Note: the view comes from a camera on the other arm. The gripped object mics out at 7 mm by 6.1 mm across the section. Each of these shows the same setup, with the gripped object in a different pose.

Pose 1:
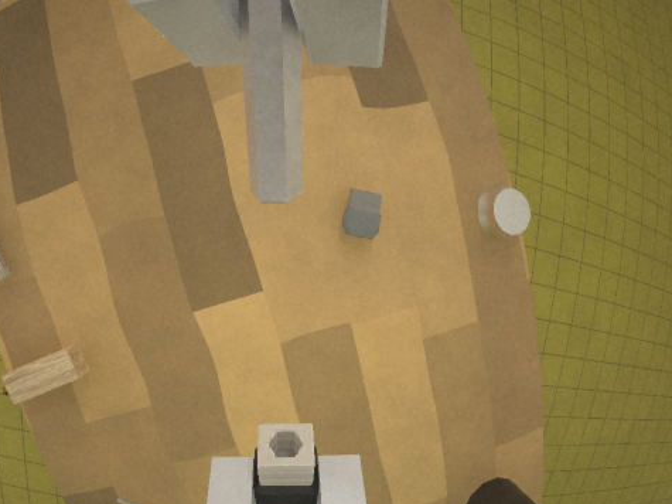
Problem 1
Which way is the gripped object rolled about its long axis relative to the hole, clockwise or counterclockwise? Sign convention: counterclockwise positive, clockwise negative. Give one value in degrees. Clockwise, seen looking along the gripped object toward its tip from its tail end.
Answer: -8
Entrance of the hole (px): (285, 443)

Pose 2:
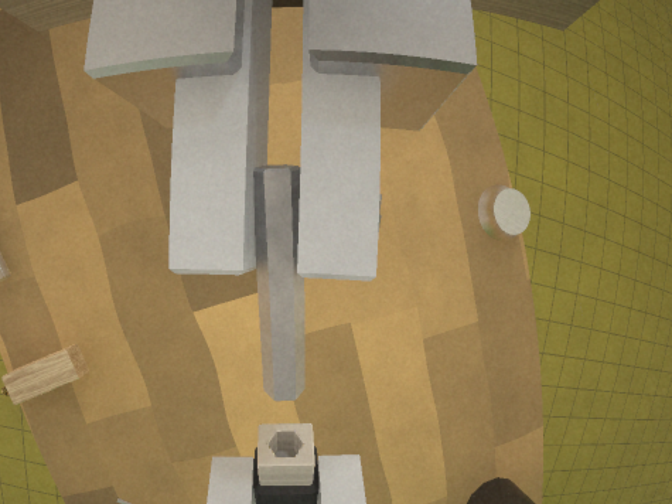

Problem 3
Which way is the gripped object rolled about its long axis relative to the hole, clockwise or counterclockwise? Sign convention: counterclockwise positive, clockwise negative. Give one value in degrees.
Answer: 2
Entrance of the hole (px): (285, 443)

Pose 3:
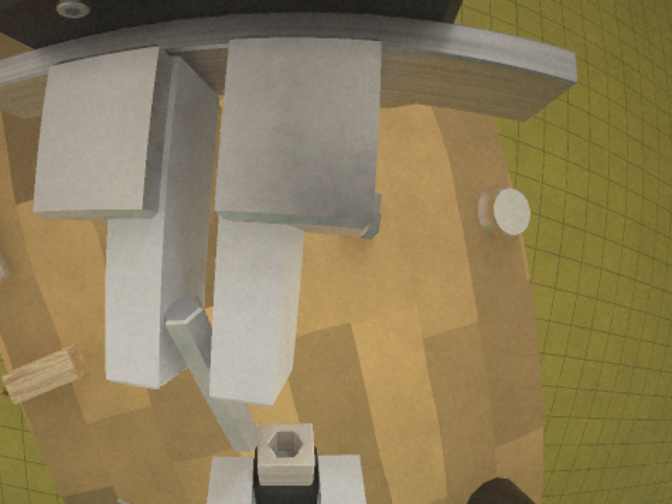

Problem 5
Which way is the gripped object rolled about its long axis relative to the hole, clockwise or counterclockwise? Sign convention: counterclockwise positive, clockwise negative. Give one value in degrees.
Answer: -11
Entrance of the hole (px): (285, 443)

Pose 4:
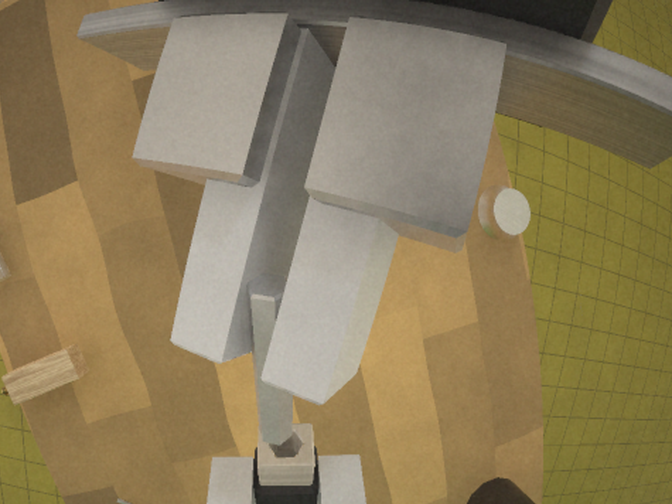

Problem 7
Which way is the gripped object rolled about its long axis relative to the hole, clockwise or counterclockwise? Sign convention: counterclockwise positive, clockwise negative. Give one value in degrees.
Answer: -16
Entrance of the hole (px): (285, 443)

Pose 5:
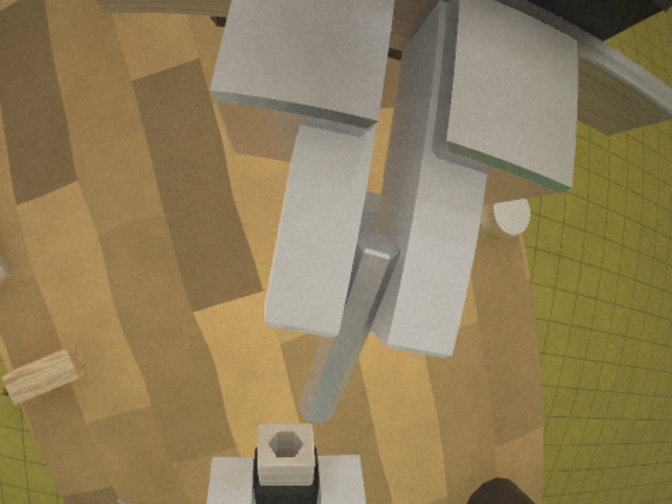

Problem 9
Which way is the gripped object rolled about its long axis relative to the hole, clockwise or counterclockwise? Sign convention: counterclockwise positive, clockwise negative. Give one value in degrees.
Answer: -11
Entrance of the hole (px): (285, 443)

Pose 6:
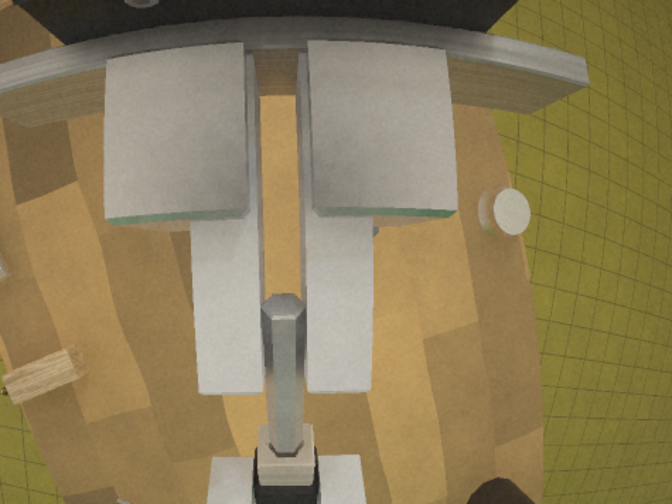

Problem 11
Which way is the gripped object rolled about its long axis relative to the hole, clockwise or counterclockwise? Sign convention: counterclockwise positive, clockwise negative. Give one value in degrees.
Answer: 0
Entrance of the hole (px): (285, 443)

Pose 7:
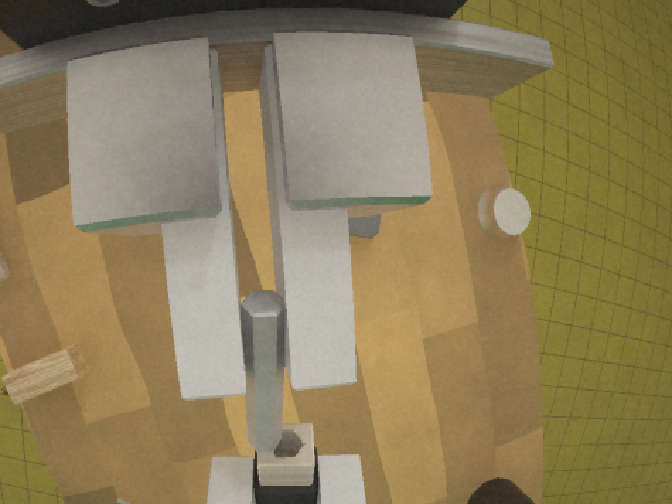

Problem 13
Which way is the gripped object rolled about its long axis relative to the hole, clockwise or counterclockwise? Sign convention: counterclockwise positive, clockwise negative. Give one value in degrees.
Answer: 5
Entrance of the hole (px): (285, 443)
